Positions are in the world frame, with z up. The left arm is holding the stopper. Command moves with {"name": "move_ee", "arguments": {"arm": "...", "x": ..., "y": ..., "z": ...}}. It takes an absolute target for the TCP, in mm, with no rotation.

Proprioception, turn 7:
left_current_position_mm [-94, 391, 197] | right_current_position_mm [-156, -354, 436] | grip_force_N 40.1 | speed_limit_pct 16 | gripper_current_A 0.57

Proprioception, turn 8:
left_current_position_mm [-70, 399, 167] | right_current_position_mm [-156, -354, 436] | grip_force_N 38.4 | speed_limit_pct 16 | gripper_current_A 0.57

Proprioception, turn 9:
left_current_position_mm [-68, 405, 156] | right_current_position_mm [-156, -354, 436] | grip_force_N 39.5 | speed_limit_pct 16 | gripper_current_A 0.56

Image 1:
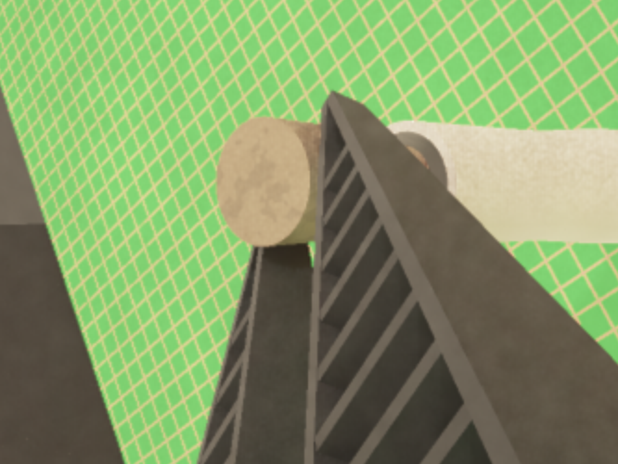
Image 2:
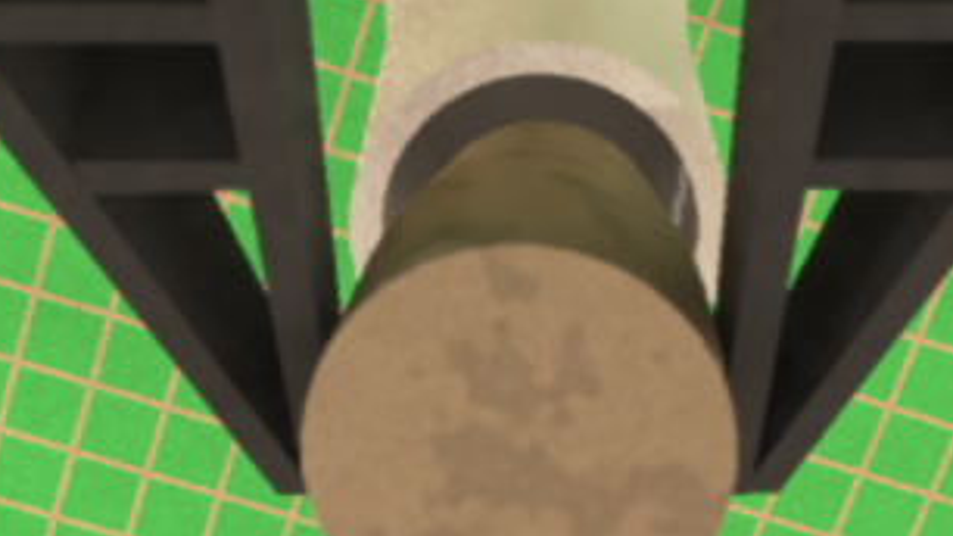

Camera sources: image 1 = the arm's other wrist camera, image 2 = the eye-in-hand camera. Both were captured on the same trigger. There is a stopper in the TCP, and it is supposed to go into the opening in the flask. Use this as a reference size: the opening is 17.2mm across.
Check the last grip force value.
39.5 N
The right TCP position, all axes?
[-156, -354, 436]
